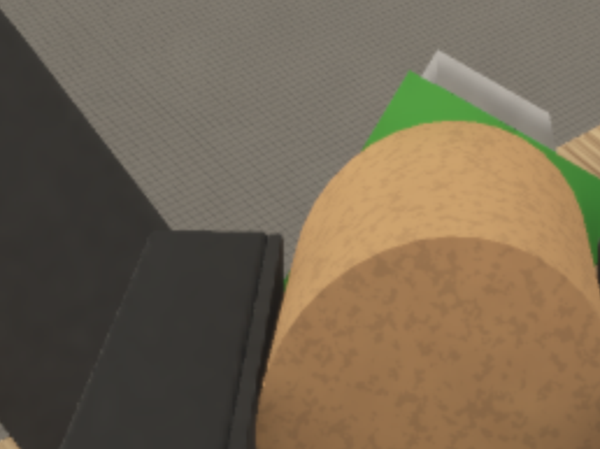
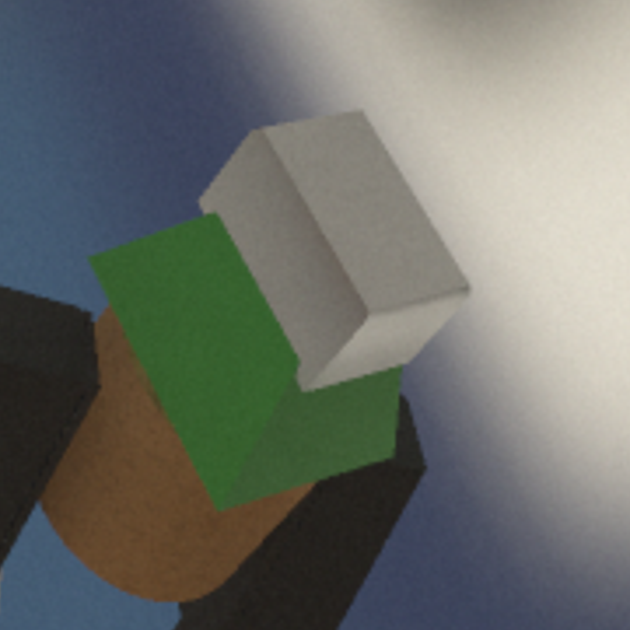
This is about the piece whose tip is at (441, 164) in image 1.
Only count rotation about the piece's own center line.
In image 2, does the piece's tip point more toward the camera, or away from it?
Toward

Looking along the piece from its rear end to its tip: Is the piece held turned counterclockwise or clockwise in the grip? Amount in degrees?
Clockwise, 29°

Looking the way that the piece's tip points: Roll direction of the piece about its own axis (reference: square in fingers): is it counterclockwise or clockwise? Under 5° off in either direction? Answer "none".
Clockwise
